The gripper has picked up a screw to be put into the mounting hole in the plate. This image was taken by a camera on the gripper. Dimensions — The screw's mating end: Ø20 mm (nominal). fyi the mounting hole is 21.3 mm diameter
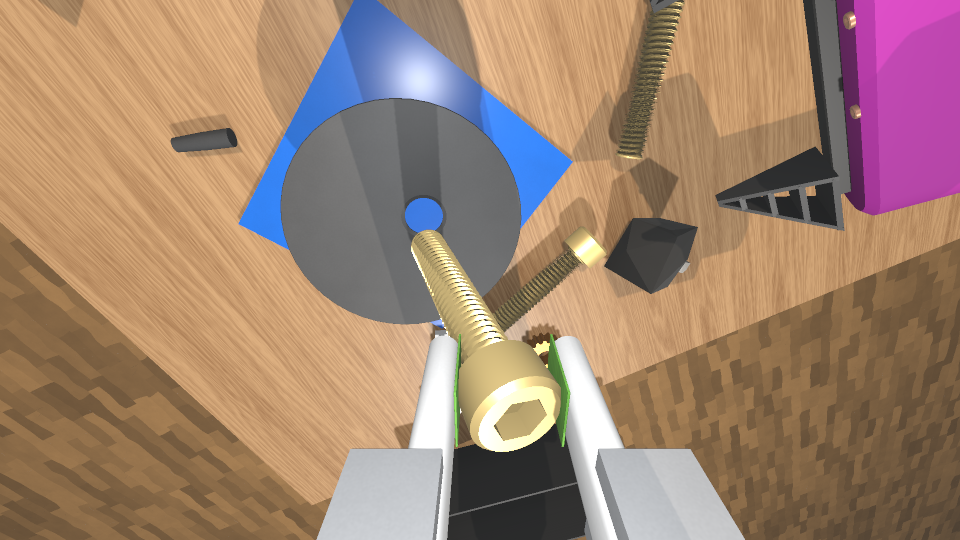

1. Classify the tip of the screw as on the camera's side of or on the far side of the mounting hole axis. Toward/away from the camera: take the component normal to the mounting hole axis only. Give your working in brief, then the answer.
Tip at [427, 244], mounting hole at [424, 216]
Gap along the axis ≈ 3.9 mm
Pushed straight in, it lands at [427, 242]
Its miss has a component of 25.3 px away from the camera
Scale that way ≈ 1.66 px/mm
Offset = 25.3 / 1.66 = 15.2 mm
Answer: Far side
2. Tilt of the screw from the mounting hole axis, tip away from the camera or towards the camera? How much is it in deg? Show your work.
Tip at [427, 244]
50 mm back along its center line: [451, 289]
If it were straight, that would be at [429, 286]
The difference has a component of 5.3 px away from the camera
At about 1.91 px/mm, that's 5.3 / 1.91 = 2.8 mm
Its rear end leans asin(2.8 / 50) = 3° that way, so its tip points towards the camera
Answer: Towards, 3°
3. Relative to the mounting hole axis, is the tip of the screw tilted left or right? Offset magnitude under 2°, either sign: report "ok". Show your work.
Tip at [427, 244]
50 mm back along its center line: [451, 289]
If it were straight, that would be at [429, 286]
The difference has a component of 21.8 px right
At about 2.19 px/mm, that's 21.8 / 2.19 = 10.0 mm
Its rear end leans asin(10.0 / 50) = 12° that way, so its tip points left
Answer: Left
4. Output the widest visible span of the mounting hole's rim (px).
38 px
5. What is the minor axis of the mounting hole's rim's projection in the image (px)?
36 px
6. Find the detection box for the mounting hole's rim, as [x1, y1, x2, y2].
[404, 198, 442, 234]
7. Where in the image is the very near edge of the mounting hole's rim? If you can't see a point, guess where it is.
[423, 198]
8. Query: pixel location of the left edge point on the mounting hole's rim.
[404, 217]
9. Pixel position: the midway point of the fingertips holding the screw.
[504, 358]
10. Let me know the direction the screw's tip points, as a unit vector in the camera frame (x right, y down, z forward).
[-0.33, -0.47, 0.82]
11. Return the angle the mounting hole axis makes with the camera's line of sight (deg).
18°
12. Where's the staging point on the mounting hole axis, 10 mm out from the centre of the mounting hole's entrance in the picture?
[424, 222]
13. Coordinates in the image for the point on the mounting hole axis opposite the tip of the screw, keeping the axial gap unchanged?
[424, 219]
